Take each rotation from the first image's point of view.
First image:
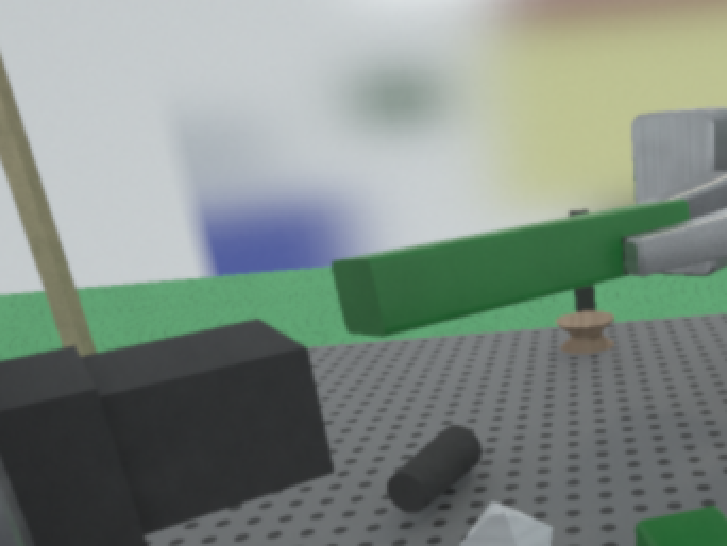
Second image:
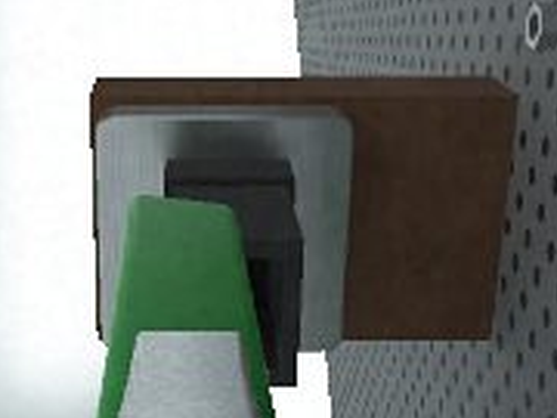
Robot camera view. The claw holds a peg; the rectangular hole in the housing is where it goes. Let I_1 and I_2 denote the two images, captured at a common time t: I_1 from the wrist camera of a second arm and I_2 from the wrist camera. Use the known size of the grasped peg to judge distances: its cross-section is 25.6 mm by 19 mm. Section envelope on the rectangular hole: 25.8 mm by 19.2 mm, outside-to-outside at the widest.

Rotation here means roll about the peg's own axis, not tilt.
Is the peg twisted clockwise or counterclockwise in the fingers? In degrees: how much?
Counterclockwise, 7.3°
